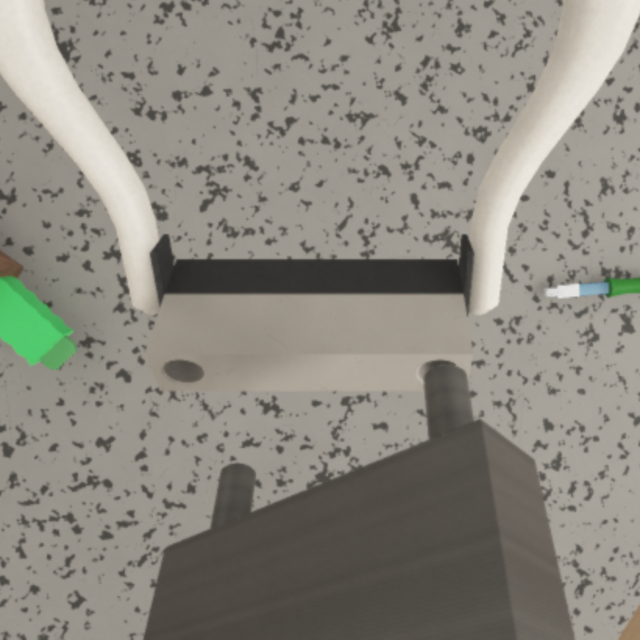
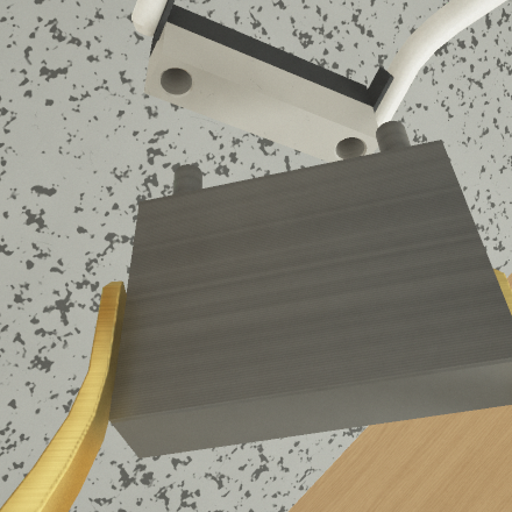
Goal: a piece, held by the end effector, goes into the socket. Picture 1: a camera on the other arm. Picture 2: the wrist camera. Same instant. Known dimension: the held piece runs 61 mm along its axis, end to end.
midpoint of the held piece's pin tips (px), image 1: (330,427)
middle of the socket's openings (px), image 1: (310,373)
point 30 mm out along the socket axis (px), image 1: (296,550)
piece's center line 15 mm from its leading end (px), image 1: (326,520)
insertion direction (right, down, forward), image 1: [0.00, -0.70, 0.72]
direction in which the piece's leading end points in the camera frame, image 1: [0.00, -0.70, 0.72]
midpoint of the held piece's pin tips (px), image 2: (286,152)
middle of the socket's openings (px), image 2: (267,117)
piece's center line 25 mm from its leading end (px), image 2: (296,236)
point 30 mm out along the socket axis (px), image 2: (274,209)
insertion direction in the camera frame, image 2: [-0.02, -0.66, 0.75]
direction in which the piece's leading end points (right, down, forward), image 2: [-0.02, -0.66, 0.75]
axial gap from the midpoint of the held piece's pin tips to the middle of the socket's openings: 11 mm
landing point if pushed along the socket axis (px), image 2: (283,122)
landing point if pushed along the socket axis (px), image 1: (333,371)

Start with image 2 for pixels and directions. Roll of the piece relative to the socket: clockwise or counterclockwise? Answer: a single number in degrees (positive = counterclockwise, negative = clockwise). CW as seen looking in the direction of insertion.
40

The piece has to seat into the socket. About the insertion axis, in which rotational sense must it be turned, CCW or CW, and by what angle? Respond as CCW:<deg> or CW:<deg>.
CW:40

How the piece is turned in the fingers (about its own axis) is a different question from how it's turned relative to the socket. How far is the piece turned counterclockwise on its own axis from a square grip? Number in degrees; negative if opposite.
13

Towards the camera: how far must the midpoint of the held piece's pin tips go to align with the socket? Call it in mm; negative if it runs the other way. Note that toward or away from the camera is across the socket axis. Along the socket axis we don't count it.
2

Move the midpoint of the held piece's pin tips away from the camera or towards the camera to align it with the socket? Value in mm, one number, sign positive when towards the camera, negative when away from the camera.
2

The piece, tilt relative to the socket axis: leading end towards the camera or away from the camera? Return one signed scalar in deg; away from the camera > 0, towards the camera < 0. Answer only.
0

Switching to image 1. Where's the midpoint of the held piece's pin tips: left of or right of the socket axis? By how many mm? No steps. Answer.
4 mm right
